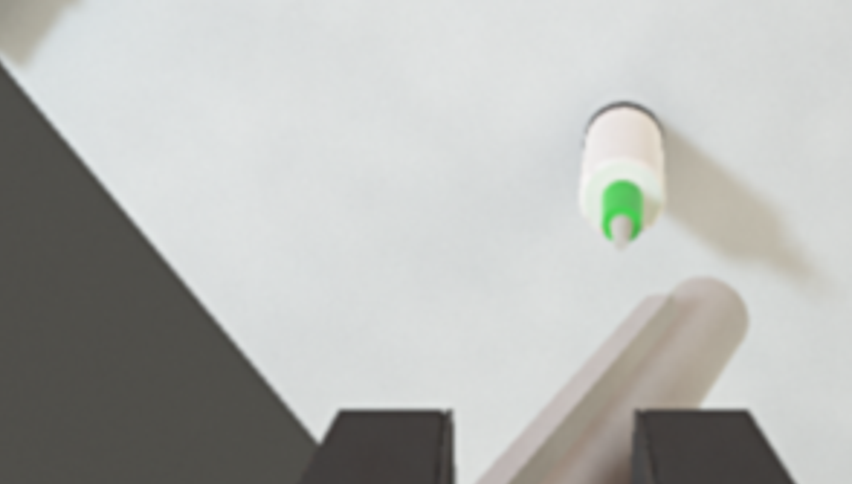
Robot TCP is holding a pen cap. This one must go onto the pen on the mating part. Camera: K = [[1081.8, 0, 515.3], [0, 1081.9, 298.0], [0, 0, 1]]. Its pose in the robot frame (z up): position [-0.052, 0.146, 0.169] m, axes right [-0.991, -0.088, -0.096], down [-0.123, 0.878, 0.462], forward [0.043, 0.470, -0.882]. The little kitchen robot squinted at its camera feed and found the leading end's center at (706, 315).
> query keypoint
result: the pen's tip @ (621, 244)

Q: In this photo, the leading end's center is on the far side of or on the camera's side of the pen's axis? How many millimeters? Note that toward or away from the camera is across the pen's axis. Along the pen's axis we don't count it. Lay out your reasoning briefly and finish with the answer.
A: Leading end at (706, 315), pen at (621, 244)
Gap along the axis ≈ 16.9 mm
Pushed straight on, it lands at (699, 253)
Its miss has a component of 13.3 px away from the camera
Scale that way ≈ 7.04 px/mm
Offset = 13.3 / 7.04 = 1.9 mm
=> Far side, 1.9 mm
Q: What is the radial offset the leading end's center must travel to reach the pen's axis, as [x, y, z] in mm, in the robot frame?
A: [10.0, 0.1, 0.0]
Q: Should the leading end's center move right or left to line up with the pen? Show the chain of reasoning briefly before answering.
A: Leading end at (706, 315), pen at (621, 244)
Gap along the axis ≈ 16.9 mm
Pushed straight on, it lands at (699, 253)
Its miss has a component of 77.1 px right
Scale that way ≈ 7.83 px/mm
Offset = 77.1 / 7.83 = 9.8 mm
=> Left
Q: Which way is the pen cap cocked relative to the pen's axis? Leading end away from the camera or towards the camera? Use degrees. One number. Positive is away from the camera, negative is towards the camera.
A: +5
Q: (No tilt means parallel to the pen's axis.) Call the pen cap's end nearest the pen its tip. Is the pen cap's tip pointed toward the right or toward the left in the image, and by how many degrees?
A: Toward the right, 20°
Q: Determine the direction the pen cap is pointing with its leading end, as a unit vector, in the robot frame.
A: [-0.35, 0.02, -0.94]
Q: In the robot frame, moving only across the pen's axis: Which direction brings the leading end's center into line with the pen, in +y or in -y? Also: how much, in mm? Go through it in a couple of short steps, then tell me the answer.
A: Move right ≈ -9.8 mm, along [-0.98, -0.20, 0.00]
Move away from the camera ≈ -1.9 mm, along [-0.20, 0.98, 0.00]
y: -9.8 × -0.2 + -1.9 × 0.98 = 0.1 mm
=> +y, 0.1 mm
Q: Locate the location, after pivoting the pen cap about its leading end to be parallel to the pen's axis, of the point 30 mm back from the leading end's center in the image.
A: (726, 473)
